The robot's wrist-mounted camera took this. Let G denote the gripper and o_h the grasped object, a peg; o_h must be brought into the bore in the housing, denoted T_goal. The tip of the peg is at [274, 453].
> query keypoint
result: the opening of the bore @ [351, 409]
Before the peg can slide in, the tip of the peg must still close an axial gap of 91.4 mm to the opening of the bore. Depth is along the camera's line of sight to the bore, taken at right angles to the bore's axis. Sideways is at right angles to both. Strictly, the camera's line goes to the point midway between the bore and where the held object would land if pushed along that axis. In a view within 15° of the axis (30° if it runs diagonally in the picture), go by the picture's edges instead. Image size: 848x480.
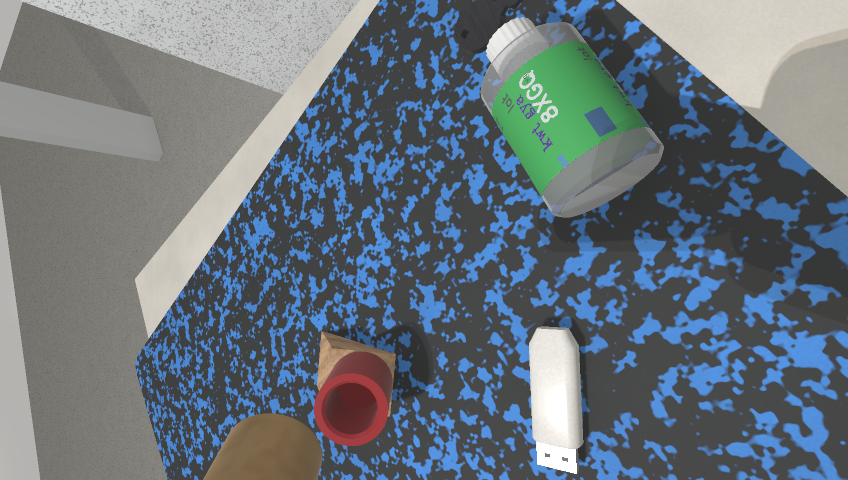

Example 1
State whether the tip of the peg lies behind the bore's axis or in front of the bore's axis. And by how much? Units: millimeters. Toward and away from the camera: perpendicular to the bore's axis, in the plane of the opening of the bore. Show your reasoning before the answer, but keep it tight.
Tip at [274, 453], bore at [351, 409]
Gap along the axis ≈ 91.4 mm
Pushed straight in, it lands at [349, 335]
Its miss has a component of 67.1 px toward the viewer
Scale that way ≈ 2.47 px/mm
Offset = 67.1 / 2.47 = 27.2 mm
Answer: 27.2 mm in front
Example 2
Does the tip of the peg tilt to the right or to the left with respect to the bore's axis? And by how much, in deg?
7° left
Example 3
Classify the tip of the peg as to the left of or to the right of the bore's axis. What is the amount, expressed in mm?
13.2 mm left
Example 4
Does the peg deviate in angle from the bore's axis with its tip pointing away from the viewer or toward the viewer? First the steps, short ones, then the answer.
If it were straight, the peg would be seen about 32° from end-on
It's seen about 46° from end-on
Its back end leans 46 - 32 = 14° away from the viewer, so its tip points toward the viewer
Answer: Toward
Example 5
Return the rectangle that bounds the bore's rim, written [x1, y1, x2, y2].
[324, 383, 377, 435]
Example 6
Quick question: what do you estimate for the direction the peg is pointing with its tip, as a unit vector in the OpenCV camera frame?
[0.00, -0.32, 0.95]
